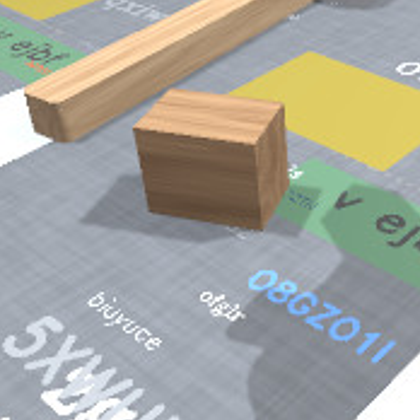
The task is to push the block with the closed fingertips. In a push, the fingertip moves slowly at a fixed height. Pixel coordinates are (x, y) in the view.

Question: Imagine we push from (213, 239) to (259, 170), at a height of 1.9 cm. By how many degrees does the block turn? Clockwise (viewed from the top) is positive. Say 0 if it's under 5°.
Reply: -35
